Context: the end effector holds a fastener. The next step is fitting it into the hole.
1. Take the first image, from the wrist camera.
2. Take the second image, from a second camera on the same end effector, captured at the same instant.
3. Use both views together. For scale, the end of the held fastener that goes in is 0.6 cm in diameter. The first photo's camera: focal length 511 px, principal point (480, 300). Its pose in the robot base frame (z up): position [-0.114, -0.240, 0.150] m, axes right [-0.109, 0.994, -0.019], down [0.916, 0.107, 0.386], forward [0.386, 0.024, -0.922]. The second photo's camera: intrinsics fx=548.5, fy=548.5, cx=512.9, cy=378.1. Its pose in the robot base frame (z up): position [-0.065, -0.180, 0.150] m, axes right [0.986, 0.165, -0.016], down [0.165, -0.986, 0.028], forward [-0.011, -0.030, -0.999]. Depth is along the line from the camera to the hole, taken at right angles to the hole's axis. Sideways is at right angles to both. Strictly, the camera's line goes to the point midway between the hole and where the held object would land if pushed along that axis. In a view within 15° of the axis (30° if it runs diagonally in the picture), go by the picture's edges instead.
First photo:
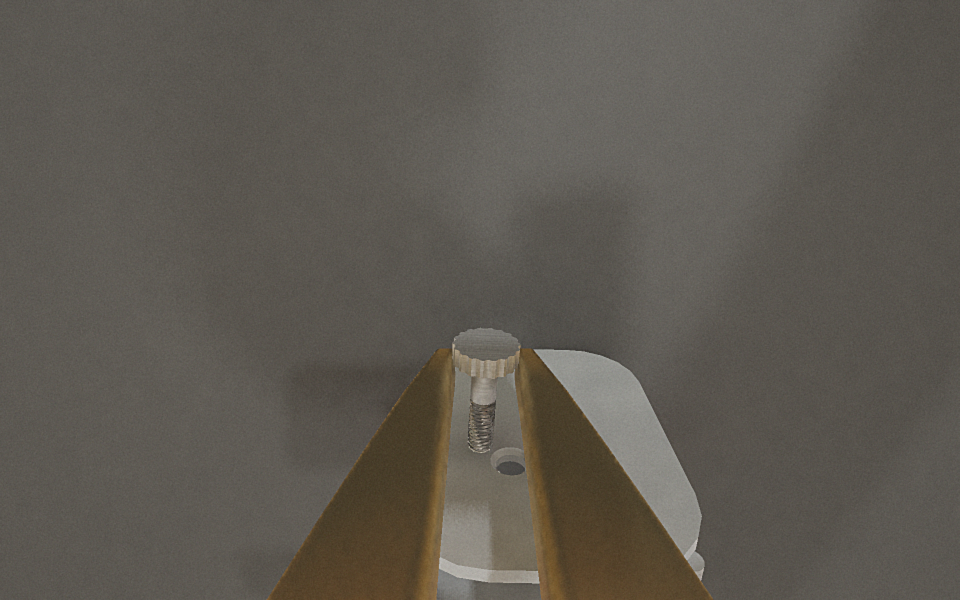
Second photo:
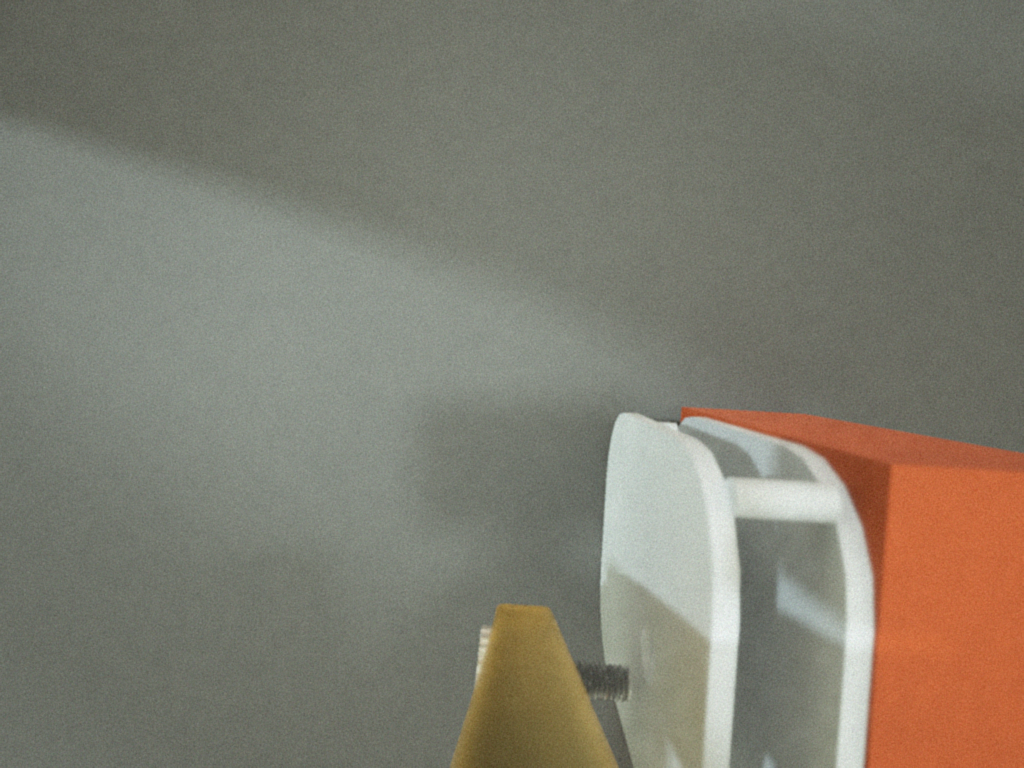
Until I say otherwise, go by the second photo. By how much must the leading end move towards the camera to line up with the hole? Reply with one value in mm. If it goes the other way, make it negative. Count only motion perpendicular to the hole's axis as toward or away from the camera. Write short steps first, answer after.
The second photo: leading end at (628, 683), hole at (647, 652)
The first photo: leading end at (480, 445), hole at (510, 460)
Let g be the gap along the axis, d the offset away from the second photo's camera, and s the offset downward in the second photo
s ≈ 5.2 mm
In the second photo it looks 3.6 mm out along the axis: 0.97 g + 0.23 d - 0.01 s = 3.6
In the first photo it looks -7.3 mm across the axis (right is positive): -0.53 d - 0.85 s = -7.3
Solving: g = 2.5 mm, d = 5.4 mm
=> 5.4

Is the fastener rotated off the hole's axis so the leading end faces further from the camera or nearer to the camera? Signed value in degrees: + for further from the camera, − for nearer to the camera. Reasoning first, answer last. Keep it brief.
If it were straight, the fastener would be seen about 79° from end-on
It's seen about 76° from end-on
Its tail end leans 79 - 76 = 3° nearer to the camera, so its leading end points further from the camera
=> 3

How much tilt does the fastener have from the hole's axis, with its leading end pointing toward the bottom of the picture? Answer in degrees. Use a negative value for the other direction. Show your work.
Leading end at (628, 683)
20 mm back along its center line: (517, 672)
If it were straight, that would be at (517, 676)
The difference has a component of 3.9 px toward the top of the picture
At about 6.32 px/mm, that's 3.9 / 6.32 = 0.6 mm
Its tail end leans asin(0.6 / 20) = 2° that way, so its leading end points toward the bottom of the picture
=> 2
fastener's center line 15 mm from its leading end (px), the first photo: (483, 391)
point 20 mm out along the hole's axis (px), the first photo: (513, 386)
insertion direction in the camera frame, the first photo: [0.00, 0.92, 0.39]
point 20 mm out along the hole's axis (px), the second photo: (533, 644)
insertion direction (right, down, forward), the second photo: [1.00, 0.06, -0.01]
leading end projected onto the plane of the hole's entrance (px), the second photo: (642, 684)
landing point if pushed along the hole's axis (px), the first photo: (480, 453)

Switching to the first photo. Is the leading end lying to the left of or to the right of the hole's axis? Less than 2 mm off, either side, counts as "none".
left

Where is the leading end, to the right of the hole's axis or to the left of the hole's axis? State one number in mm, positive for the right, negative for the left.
-7.2
